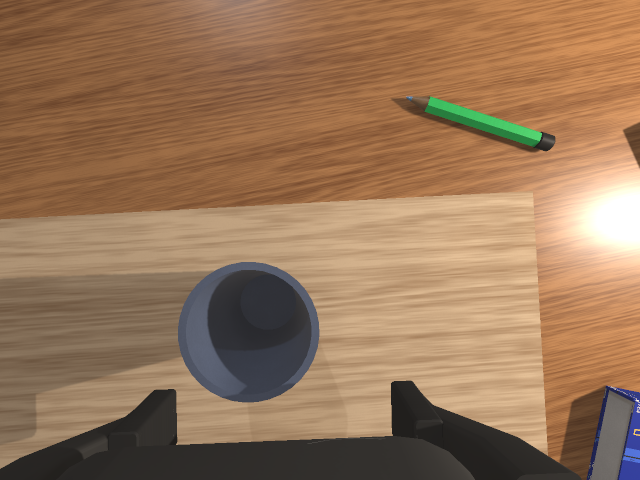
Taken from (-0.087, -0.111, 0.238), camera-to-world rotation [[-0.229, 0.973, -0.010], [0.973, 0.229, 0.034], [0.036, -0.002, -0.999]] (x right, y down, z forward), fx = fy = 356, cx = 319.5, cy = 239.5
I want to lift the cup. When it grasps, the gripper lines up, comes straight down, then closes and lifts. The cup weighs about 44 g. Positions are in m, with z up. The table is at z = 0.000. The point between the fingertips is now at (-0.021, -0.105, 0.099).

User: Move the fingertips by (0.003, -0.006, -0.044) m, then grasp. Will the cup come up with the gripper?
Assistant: No

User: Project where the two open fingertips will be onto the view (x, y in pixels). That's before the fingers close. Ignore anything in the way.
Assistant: (196, 376) and (359, 370)

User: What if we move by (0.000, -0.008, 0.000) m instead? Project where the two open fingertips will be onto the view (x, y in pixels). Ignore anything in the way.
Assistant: (157, 412) and (371, 403)

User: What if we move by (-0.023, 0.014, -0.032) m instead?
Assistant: (240, 342) and (413, 336)
